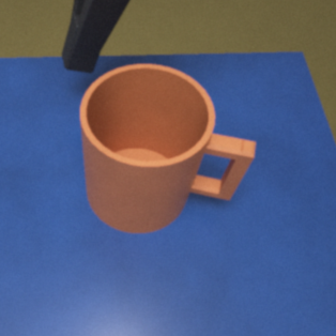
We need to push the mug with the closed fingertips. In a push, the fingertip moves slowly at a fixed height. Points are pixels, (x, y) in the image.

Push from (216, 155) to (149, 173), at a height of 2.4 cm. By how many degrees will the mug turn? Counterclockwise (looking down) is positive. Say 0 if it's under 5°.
0
